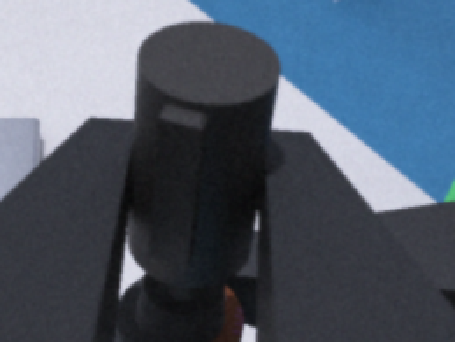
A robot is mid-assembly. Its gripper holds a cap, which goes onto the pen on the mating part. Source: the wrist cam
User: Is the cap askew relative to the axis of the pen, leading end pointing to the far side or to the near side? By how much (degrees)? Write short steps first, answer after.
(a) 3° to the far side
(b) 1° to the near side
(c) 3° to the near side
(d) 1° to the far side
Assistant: If it were straight, the cap would be seen about 42° from end-on
It's seen about 45° from end-on
Its back end leans 45 - 42 = 3° to the far side, so its leading end points to the near side
Answer: c
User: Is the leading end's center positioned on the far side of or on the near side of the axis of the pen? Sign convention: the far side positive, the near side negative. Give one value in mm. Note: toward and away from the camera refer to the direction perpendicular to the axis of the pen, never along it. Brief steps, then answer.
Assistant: Leading end at (189, 243), pen at (187, 260)
Gap along the axis ≈ 7.8 mm
Pushed straight on, it lands at (185, 280)
Its miss has a component of 20.4 px to the near side
Scale that way ≈ 5.37 px/mm
Offset = 20.4 / 5.37 = 3.8 mm
Answer: -3.8
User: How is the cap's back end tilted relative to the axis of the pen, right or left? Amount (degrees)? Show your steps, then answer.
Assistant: Leading end at (189, 243)
30 mm back along its center line: (209, 60)
If it were straight, that would be at (210, 67)
The difference has a component of 1.7 px left
At about 8.68 px/mm, that's 1.7 / 8.68 = 0.2 mm
Its back end leans asin(0.2 / 30) = 0° that way
Answer: 0°
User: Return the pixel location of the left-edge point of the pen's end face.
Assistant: (172, 258)
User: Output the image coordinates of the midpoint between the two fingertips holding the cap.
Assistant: (199, 136)
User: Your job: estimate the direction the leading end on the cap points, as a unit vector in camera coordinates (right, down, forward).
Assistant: [-0.10, 0.76, 0.65]
